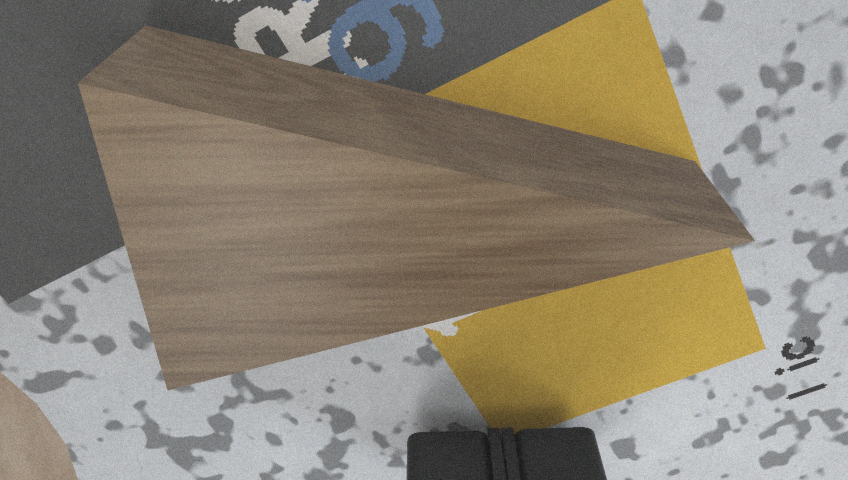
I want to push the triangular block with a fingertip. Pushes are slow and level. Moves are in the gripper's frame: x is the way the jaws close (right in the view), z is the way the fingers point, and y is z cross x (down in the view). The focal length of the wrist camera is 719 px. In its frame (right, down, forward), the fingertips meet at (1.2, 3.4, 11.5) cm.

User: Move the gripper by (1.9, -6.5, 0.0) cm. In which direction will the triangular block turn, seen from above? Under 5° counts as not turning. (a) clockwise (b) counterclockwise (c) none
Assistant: b
